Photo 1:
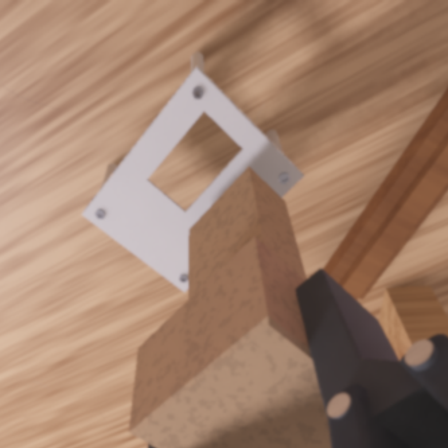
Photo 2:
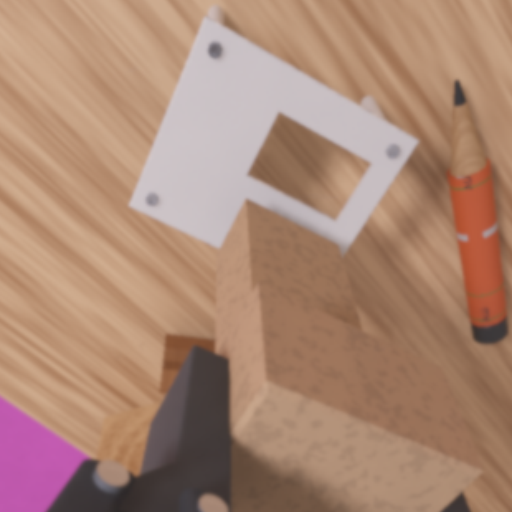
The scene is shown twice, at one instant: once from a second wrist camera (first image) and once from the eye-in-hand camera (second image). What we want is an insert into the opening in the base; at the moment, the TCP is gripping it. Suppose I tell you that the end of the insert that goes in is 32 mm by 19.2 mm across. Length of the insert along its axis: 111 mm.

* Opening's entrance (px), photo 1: (194, 164)
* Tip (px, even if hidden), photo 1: (235, 214)
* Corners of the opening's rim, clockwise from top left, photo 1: (204, 110), (243, 149), (185, 212), (146, 179)
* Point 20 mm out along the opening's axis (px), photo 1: (194, 187)
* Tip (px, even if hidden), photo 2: (277, 247)
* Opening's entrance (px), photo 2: (309, 169)
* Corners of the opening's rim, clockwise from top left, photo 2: (278, 111), (373, 163), (336, 222), (246, 175)
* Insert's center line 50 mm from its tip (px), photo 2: (288, 336)
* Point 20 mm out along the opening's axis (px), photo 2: (316, 196)
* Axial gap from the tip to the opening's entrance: 11.7 mm
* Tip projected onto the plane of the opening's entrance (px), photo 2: (274, 231)
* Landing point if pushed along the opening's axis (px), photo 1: (234, 200)
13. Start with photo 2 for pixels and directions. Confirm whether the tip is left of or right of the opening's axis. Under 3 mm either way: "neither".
Left
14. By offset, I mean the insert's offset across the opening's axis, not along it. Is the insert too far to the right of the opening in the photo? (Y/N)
N
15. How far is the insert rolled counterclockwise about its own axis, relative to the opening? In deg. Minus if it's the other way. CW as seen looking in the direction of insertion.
0
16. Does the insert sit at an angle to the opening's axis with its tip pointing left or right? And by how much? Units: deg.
0°
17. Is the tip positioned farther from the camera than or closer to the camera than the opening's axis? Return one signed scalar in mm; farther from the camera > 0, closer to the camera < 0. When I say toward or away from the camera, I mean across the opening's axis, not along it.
15.9
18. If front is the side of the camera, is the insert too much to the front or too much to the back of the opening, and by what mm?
Too much to the back, 15.9 mm.
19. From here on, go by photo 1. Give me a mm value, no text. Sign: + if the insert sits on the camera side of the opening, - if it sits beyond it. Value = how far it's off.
-15.4
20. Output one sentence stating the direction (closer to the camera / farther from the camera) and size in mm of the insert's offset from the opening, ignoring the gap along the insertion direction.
The insert is 15.4 mm farther from the camera.
